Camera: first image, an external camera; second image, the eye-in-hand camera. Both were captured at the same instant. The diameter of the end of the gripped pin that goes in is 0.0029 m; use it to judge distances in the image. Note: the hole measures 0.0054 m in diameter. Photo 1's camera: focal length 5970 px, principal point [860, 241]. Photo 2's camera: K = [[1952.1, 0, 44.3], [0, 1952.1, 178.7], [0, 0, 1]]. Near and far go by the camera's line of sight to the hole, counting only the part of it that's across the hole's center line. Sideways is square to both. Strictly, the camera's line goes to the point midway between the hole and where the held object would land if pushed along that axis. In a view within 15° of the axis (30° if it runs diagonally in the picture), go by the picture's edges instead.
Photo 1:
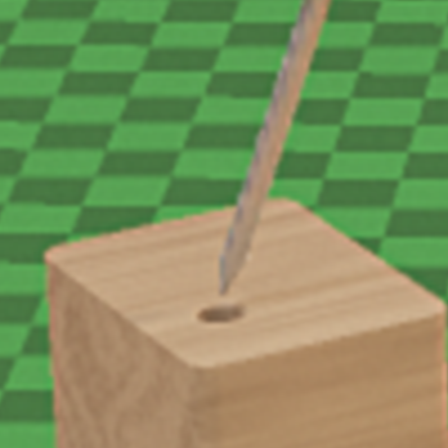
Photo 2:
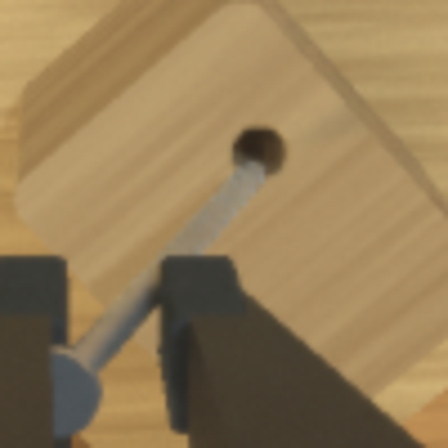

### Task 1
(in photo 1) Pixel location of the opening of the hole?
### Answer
[220, 311]
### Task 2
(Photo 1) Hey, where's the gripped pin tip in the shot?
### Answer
[221, 294]
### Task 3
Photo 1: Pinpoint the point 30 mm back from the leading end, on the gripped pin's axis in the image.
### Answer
[296, 62]
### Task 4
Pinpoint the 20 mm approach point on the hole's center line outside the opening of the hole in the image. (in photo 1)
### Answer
[212, 145]
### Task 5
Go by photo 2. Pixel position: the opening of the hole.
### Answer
[259, 153]
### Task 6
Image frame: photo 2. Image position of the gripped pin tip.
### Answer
[260, 164]
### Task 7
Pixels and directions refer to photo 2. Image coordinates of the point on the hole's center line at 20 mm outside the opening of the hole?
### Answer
[283, 213]
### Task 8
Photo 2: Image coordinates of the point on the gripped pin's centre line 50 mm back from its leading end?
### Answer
[110, 332]
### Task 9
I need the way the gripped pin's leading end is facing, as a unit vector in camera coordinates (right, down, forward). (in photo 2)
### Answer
[0.33, -0.26, 0.91]
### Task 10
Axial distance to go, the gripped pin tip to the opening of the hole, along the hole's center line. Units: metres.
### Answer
0.0019 m
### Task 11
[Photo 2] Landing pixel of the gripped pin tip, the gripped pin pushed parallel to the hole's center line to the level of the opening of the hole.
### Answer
[258, 159]
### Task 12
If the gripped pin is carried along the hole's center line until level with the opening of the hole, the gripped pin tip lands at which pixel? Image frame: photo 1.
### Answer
[222, 309]
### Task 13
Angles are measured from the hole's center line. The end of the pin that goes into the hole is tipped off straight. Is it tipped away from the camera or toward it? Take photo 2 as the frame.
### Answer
away
